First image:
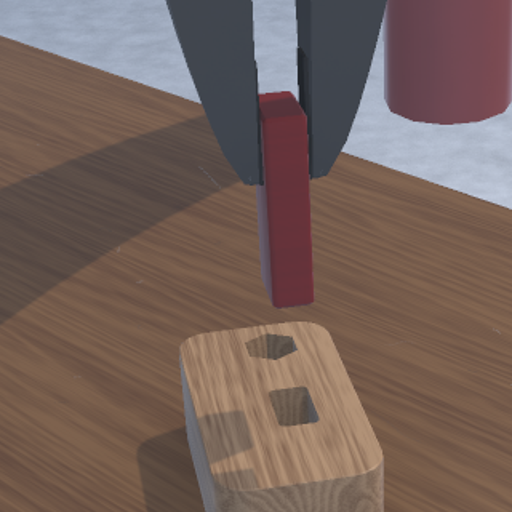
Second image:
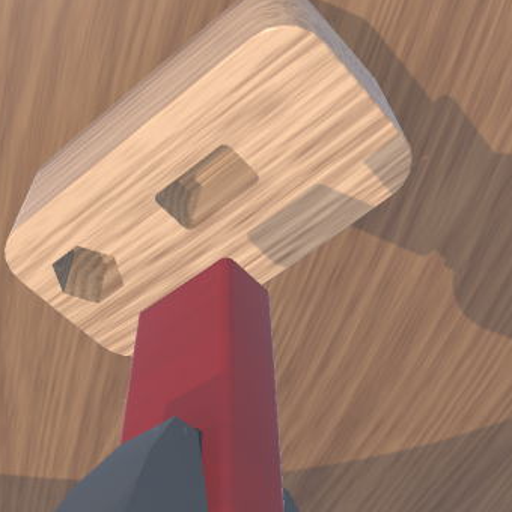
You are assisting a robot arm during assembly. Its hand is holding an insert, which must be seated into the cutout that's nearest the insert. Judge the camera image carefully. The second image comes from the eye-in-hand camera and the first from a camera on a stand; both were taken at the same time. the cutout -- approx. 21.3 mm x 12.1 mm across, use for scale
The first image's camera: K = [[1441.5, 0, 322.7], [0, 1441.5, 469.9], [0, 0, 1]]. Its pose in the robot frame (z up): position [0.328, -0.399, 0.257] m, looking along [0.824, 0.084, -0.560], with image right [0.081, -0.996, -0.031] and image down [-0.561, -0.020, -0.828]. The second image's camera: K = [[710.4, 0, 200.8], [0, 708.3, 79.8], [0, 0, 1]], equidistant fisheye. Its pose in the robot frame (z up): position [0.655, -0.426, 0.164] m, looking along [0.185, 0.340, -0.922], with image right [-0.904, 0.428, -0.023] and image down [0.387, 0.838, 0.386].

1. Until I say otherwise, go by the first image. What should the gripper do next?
It's lined up and straight, so slide it straight in.
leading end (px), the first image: (287, 291)
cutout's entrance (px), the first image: (293, 406)
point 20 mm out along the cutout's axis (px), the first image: (290, 347)
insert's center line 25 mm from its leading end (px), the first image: (283, 209)
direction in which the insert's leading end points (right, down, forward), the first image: [0.03, 0.83, 0.55]
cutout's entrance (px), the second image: (206, 188)
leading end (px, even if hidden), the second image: (203, 302)
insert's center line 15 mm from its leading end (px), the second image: (200, 365)
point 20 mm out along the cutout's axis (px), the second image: (204, 242)
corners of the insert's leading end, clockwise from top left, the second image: (143, 312), (226, 257), (265, 291), (182, 343)
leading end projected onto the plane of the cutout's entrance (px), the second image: (206, 188)
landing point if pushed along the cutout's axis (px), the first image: (293, 406)
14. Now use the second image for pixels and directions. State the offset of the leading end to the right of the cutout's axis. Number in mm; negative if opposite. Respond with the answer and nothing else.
+0.1
